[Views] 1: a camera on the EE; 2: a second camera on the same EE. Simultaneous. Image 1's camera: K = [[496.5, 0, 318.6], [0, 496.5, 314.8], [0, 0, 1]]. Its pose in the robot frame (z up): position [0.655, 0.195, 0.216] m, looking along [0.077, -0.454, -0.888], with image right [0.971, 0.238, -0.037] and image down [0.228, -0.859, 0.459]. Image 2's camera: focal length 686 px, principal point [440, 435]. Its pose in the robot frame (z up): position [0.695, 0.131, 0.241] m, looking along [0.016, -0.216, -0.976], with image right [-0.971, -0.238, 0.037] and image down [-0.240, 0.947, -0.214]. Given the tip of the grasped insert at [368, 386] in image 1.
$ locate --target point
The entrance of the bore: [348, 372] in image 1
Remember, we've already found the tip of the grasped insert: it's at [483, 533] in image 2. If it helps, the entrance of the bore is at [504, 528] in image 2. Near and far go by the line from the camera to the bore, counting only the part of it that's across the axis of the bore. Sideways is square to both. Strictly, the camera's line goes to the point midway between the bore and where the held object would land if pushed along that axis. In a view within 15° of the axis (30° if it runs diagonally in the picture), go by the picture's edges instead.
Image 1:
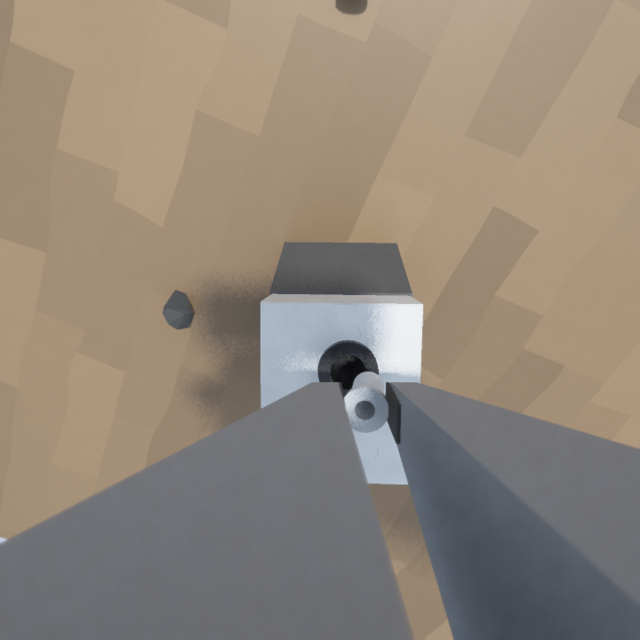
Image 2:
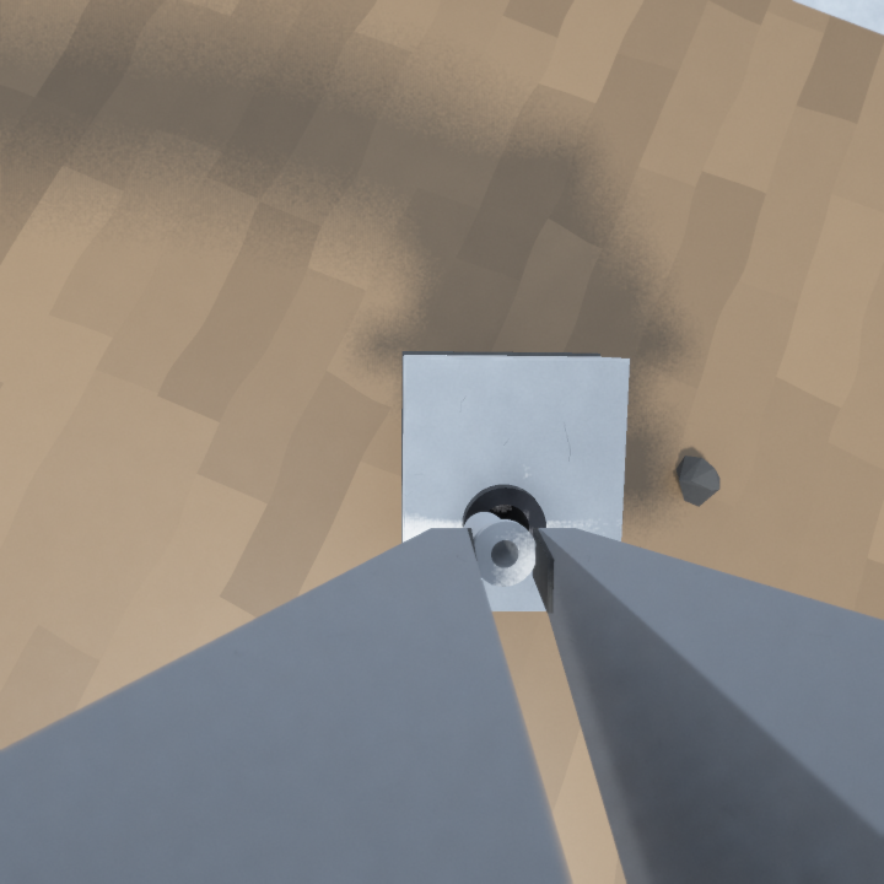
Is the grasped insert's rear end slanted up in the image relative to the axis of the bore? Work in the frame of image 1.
No

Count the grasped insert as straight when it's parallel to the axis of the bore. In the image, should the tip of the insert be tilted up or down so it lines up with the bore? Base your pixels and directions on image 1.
down

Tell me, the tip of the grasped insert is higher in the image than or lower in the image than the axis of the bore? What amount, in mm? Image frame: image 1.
1.7 mm lower

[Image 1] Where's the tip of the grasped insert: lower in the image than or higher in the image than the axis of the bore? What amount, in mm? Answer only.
1.7 mm lower

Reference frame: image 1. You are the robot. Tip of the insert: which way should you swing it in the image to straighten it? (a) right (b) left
b

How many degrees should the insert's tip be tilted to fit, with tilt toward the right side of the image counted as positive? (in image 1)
-7°
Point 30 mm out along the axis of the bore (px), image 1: [350, 402]
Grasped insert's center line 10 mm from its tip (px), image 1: [366, 398]
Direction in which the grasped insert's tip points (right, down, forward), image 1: [0.15, -0.19, 0.97]
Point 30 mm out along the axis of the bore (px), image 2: [526, 574]
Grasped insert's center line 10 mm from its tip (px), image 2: [494, 544]
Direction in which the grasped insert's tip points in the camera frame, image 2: [-0.15, -0.07, 0.99]
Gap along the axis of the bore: 9.3 mm
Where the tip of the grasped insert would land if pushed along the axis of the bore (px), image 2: [479, 521]
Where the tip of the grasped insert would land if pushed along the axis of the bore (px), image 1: [366, 377]

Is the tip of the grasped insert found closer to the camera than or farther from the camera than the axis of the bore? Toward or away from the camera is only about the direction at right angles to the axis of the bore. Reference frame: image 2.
Closer

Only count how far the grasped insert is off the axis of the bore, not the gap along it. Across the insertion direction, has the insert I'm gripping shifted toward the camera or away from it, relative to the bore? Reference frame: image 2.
It has shifted toward the camera.
